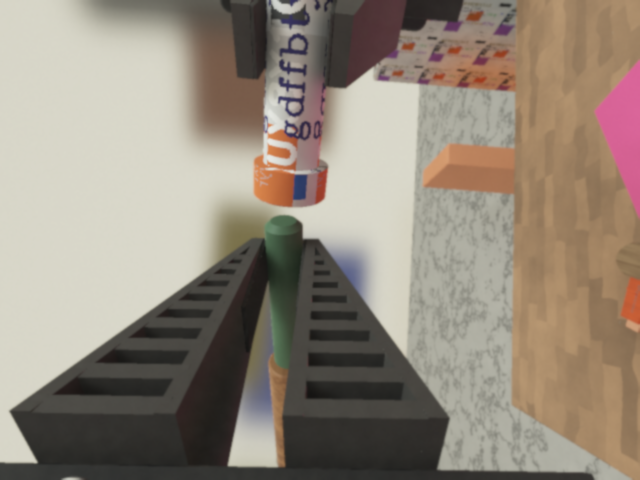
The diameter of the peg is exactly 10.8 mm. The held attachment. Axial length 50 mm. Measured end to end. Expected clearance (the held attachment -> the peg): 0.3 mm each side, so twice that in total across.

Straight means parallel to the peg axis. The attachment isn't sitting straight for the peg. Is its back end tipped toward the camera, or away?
Away
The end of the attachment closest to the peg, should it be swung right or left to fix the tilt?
It should be swung right.
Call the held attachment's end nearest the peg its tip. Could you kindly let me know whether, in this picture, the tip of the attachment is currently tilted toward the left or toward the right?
The tip is tilted toward the left.
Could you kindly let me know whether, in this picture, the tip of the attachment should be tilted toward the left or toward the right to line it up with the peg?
The tip should be tilted toward the right.
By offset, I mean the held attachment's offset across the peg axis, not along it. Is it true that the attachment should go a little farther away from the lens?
Yes
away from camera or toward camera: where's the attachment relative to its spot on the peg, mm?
toward camera, 3.7 mm
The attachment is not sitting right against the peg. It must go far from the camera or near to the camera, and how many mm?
Far from the camera, by 3.7 mm.
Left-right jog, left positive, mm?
1.9 mm
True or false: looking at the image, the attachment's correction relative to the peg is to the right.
False
